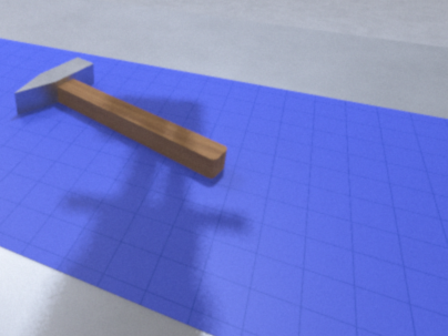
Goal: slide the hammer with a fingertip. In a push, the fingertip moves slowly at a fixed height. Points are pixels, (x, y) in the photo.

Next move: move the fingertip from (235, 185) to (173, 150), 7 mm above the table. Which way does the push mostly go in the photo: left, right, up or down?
left

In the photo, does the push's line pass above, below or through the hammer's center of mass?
Through it

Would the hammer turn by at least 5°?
No
